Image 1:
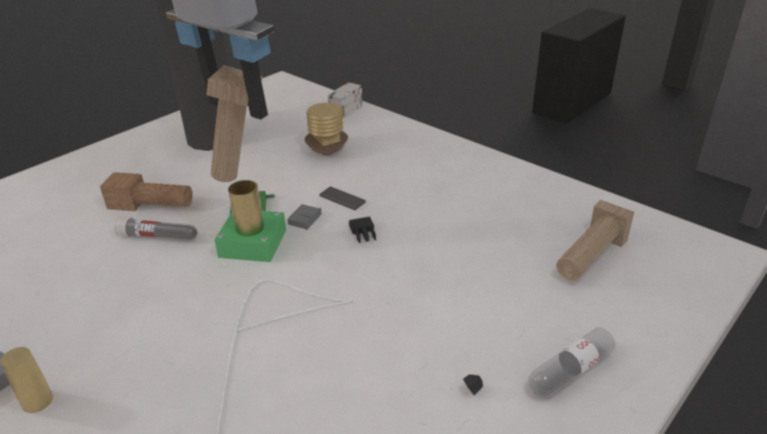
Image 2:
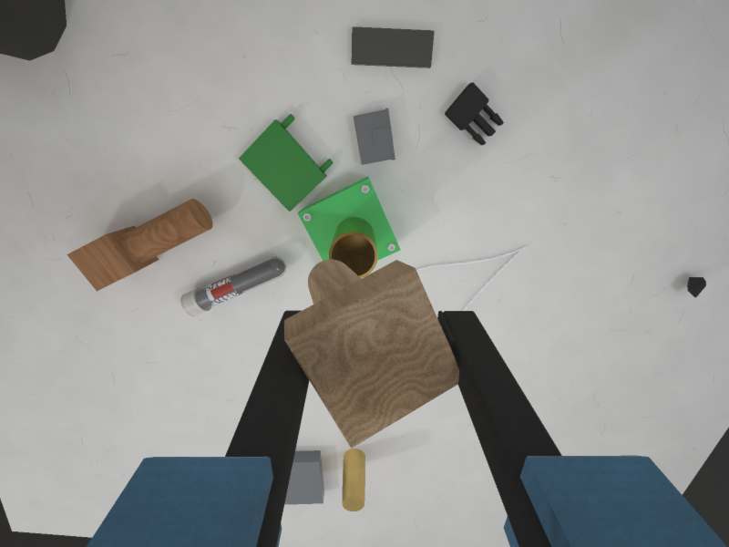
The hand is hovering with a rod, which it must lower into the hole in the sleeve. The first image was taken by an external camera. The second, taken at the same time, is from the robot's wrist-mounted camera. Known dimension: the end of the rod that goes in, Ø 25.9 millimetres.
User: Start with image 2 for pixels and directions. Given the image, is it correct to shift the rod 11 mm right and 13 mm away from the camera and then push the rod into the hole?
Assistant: No. That move goes the wrong way. Swing the rod's back end 11 degrees left and 11 degrees away from the camera, pivoting on its tip. Move the rod 11 mm right and 13 mm toward the camera. Then push it straight in.
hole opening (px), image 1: (242, 187)
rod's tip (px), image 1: (223, 175)
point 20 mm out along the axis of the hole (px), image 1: (239, 170)
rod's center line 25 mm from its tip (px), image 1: (226, 154)
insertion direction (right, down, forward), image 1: [0.02, 0.82, 0.57]
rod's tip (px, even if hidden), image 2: (330, 281)
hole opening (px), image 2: (353, 256)
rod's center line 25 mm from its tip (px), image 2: (336, 291)
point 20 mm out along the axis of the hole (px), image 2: (352, 266)
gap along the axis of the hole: 15 mm
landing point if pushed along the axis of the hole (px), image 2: (332, 272)
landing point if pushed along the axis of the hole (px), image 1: (226, 188)
